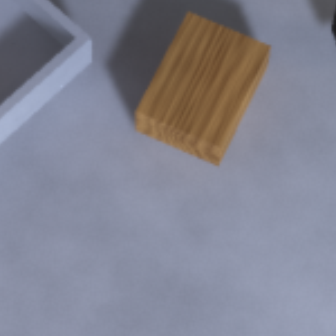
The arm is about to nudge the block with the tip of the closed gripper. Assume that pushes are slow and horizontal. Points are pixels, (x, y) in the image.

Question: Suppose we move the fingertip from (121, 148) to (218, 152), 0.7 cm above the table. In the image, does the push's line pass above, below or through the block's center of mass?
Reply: Below it

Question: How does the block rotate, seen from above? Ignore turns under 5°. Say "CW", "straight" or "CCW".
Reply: CCW
